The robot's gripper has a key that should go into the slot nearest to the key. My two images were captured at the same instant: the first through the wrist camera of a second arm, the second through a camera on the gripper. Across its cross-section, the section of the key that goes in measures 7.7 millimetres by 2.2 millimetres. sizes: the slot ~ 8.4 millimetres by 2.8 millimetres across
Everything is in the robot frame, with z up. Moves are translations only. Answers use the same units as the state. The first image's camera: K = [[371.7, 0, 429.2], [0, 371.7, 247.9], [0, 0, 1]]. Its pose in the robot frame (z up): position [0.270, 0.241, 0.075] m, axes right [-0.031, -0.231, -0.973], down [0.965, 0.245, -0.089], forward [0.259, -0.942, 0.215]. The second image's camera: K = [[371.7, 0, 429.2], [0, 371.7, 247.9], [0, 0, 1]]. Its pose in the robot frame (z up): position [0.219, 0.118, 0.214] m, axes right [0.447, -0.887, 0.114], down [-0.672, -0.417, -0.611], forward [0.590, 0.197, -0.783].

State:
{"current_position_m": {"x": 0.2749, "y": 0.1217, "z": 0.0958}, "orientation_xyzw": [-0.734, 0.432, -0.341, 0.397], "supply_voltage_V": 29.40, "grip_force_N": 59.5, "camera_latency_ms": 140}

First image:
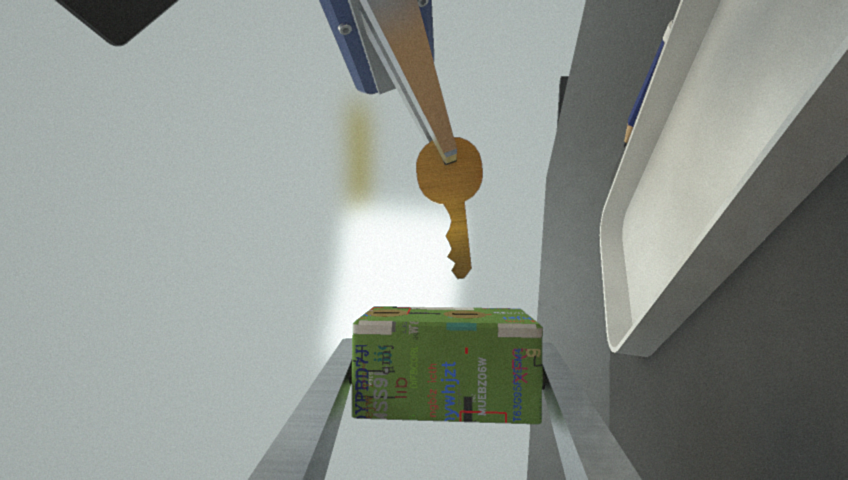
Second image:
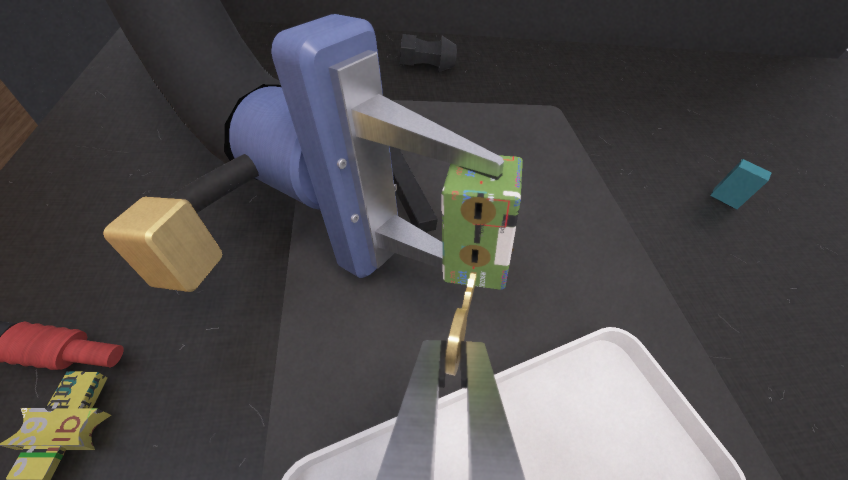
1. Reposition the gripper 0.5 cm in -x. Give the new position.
{"x": 0.2699, "y": 0.1217, "z": 0.0958}
